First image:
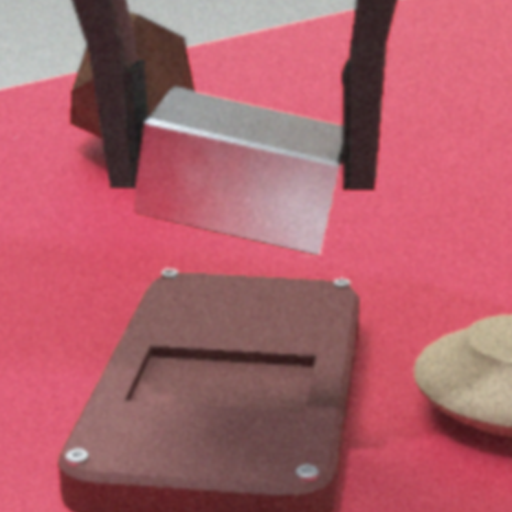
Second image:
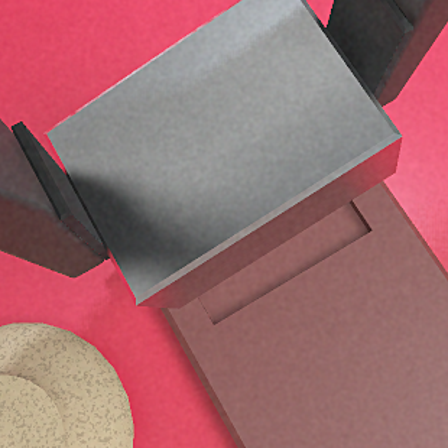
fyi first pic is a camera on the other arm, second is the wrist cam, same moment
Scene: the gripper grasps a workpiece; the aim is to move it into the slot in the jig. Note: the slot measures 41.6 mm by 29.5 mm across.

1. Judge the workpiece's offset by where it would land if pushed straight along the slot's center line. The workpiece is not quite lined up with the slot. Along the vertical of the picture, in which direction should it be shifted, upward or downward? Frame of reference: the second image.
Upward

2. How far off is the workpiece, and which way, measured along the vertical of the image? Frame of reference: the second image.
2 mm toward the bottom

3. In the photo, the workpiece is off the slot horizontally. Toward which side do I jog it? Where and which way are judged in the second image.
The right side

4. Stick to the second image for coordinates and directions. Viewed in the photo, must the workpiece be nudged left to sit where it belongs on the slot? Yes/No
No

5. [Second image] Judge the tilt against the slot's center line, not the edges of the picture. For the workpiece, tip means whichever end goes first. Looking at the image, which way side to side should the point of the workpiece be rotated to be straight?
Left

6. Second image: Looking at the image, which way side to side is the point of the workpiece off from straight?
Right

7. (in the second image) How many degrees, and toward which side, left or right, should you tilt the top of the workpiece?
9 degrees, right

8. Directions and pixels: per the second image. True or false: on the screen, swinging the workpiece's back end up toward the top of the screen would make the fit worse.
False
